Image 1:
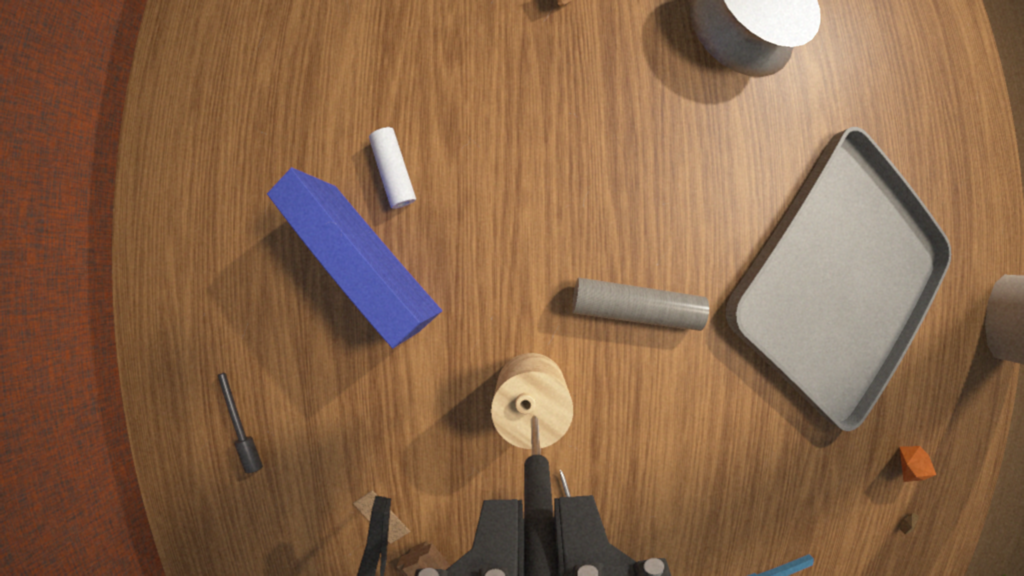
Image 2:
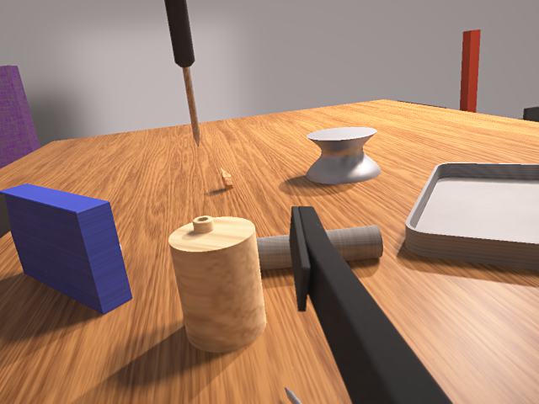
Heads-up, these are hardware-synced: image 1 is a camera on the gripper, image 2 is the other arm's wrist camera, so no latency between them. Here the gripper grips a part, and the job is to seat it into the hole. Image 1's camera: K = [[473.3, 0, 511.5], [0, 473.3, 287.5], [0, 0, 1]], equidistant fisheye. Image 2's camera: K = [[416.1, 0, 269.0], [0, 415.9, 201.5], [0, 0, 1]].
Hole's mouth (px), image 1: (525, 405)
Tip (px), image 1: (534, 414)
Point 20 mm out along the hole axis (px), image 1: (525, 418)
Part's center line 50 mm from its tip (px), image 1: (537, 485)
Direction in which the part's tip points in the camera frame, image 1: [0.02, -0.20, 0.98]
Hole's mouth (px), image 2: (202, 219)
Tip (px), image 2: (198, 146)
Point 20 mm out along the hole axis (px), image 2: (195, 178)
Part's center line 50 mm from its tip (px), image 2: (180, 30)
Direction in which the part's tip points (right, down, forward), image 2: [0.07, 0.88, 0.46]
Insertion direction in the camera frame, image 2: [0.10, 0.94, 0.32]
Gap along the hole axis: 33.6 mm
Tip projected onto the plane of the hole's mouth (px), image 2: (209, 214)
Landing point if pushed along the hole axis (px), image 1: (532, 393)
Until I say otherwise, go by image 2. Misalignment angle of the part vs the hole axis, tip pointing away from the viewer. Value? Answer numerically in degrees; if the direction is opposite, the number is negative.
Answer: 9.1
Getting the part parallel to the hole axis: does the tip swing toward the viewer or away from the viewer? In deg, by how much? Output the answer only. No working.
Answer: Toward, 9.1°
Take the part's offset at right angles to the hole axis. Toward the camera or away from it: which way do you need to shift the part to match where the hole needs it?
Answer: Toward
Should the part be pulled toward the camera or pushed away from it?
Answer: pulled
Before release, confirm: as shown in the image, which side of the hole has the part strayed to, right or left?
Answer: Right
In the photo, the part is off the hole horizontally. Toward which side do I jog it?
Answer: The left side
